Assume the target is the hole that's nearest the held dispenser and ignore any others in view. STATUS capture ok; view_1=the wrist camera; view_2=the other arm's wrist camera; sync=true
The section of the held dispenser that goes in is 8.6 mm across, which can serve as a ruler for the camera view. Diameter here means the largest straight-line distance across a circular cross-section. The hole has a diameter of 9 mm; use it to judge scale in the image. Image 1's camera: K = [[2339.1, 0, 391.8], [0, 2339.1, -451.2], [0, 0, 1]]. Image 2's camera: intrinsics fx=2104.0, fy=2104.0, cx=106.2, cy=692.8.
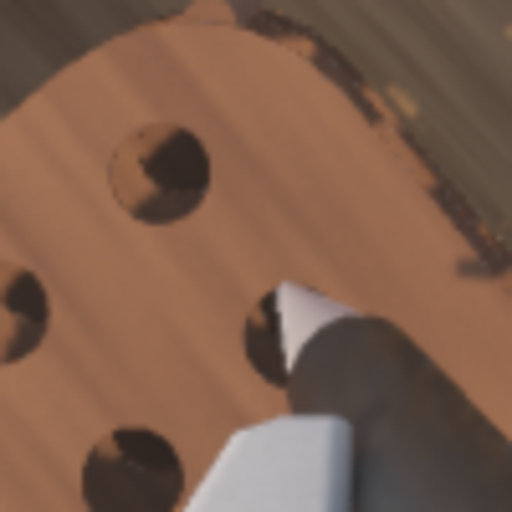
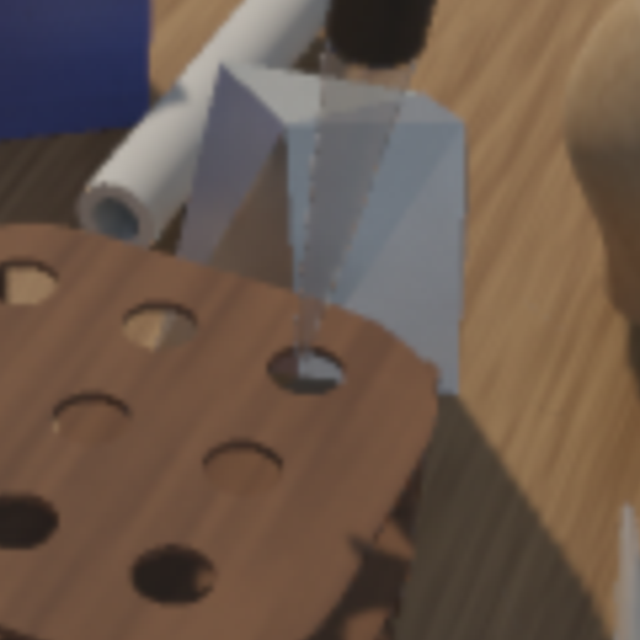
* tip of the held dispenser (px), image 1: (288, 292)
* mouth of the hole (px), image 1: (294, 337)
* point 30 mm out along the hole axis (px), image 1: (277, 409)
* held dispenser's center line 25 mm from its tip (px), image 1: (325, 343)
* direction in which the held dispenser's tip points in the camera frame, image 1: [-0.15, 0.16, 0.97]
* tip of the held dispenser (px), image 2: (301, 355)
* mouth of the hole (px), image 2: (242, 467)
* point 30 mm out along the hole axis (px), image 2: (260, 244)
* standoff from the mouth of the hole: 14.0 mm
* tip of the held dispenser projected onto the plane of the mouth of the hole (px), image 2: (291, 453)
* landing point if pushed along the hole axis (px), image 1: (295, 267)
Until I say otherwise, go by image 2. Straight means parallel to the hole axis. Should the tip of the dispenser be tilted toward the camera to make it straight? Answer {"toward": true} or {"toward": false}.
{"toward": true}
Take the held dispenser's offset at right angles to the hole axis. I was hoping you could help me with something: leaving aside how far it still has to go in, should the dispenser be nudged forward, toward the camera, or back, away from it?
forward
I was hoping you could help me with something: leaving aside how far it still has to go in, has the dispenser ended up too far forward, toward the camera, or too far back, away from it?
back
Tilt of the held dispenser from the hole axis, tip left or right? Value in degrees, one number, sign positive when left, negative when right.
5
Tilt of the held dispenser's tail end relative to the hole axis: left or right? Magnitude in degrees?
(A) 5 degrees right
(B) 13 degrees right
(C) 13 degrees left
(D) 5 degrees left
A
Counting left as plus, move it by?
5.2 mm
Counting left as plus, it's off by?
-5.2 mm
